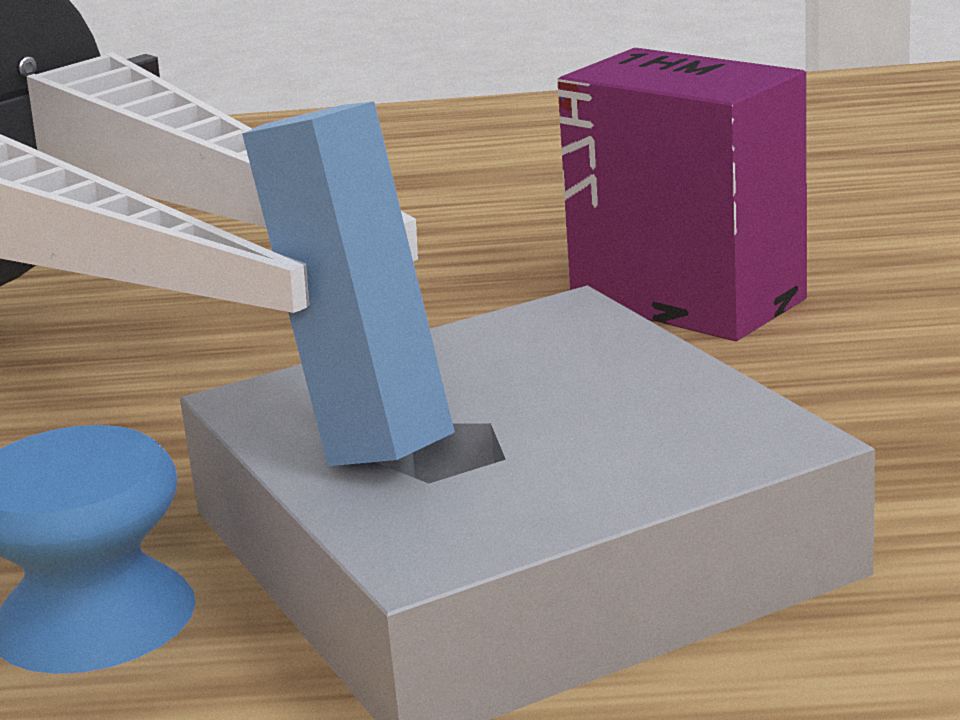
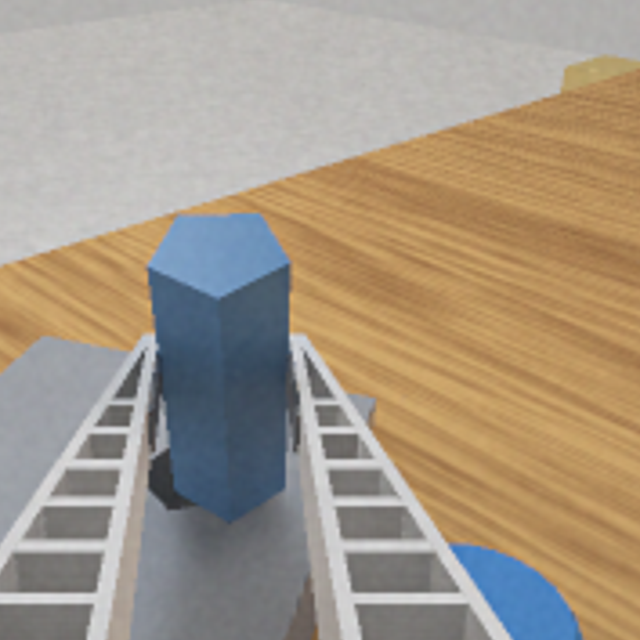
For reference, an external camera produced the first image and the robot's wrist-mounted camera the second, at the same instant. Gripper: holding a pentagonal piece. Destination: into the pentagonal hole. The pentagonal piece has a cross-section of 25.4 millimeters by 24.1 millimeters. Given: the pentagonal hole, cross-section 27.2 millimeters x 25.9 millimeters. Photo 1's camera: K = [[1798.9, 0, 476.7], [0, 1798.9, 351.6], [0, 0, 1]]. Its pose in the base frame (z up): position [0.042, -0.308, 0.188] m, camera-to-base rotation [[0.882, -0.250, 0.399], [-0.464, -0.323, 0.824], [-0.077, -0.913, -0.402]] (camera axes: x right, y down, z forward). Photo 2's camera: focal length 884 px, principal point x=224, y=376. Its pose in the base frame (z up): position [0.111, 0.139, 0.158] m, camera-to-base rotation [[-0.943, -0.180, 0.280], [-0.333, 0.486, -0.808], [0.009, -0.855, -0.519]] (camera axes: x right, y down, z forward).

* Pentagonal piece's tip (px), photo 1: x=389, y=444
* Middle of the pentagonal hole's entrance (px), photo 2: x=192, y=474
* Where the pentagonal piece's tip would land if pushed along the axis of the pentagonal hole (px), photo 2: x=229, y=487
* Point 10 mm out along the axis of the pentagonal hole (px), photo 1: x=436, y=403
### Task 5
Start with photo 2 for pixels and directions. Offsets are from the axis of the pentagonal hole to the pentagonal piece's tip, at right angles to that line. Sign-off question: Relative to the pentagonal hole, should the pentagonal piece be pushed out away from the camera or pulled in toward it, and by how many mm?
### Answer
Out away from the camera, 5.1 mm
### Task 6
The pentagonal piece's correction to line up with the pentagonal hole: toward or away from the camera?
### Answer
Away
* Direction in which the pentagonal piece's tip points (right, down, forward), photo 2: [0.04, 0.70, 0.71]
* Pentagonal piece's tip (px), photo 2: x=230, y=475
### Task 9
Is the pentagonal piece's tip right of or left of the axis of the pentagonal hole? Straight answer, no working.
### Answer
Right
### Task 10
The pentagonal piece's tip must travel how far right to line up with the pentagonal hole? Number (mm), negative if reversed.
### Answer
-9.0
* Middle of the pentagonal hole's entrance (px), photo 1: x=440, y=449
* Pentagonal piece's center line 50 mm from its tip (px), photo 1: x=327, y=196
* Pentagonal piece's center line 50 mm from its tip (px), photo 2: x=221, y=314
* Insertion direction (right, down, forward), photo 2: [-0.01, 0.86, 0.52]
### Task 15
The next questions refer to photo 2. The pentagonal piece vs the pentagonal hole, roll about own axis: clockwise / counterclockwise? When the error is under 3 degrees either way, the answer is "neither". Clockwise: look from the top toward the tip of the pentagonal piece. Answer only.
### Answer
Counterclockwise
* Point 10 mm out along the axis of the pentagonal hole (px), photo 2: x=191, y=440
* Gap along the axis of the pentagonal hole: 3.5 mm
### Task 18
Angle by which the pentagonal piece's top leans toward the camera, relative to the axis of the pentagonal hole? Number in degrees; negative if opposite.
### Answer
+14
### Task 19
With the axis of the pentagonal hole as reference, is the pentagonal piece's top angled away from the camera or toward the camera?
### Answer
Toward
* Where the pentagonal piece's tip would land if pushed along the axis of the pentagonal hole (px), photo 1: x=391, y=460
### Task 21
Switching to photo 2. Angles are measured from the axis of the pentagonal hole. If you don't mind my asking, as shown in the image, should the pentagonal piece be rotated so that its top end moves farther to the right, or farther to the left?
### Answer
Its top end should move 3° farther to the right.
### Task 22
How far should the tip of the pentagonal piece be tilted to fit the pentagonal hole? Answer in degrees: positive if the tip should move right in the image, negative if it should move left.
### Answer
-3°
